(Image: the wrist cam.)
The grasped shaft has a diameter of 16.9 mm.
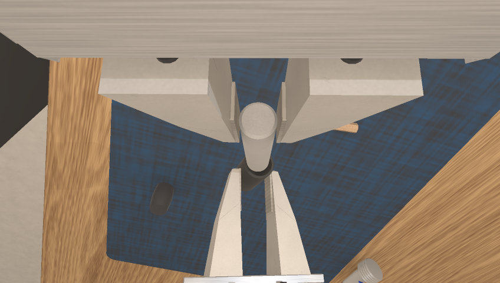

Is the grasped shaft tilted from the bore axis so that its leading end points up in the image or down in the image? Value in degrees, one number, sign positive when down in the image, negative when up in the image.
-7
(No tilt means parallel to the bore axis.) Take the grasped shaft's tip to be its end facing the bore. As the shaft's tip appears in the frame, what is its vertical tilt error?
Tip tilted up
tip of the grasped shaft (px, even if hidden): (257, 160)
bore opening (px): (259, 163)
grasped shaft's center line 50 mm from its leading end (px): (257, 145)
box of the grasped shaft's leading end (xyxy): [248, 151, 267, 170]
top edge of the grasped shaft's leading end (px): (257, 151)
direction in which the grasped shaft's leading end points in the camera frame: [0.02, 0.24, 0.97]
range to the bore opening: 22.8 cm
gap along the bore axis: 3.0 mm
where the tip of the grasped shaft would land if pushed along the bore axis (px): (256, 161)
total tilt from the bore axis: 17 deg
